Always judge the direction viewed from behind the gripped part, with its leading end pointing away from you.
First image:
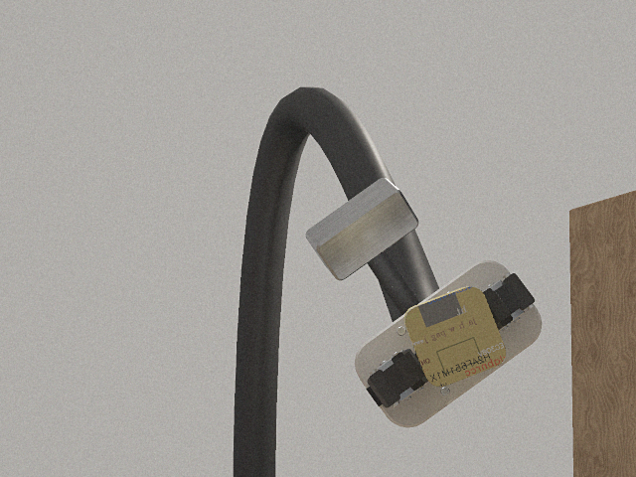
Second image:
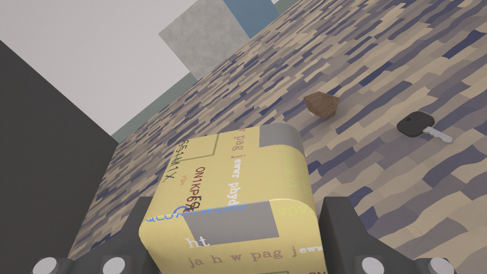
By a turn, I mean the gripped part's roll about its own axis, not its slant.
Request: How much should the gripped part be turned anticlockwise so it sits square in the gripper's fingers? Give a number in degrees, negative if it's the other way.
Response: -14
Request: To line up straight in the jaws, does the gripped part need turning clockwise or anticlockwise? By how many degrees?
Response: clockwise, 14°
